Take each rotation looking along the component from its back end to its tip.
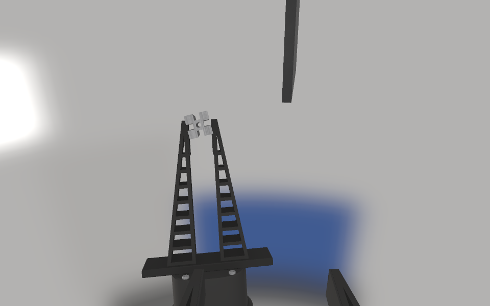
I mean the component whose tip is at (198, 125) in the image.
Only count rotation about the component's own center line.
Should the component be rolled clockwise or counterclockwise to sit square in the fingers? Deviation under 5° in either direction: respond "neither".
counterclockwise
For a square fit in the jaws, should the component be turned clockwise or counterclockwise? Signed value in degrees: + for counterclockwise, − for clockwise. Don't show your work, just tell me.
+11.0
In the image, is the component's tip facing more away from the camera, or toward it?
toward
